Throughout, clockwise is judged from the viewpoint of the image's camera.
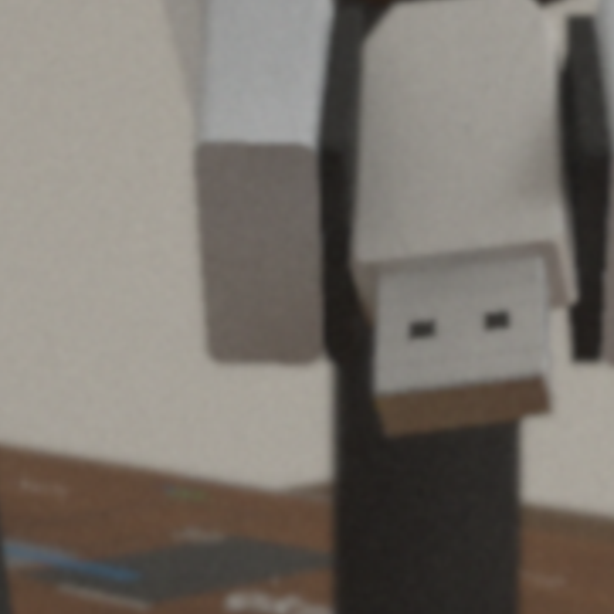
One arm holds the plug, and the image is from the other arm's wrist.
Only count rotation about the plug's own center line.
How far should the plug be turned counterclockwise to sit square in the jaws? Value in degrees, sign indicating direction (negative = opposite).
-10.8
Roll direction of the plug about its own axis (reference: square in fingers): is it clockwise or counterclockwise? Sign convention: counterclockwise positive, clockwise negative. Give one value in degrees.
10.8
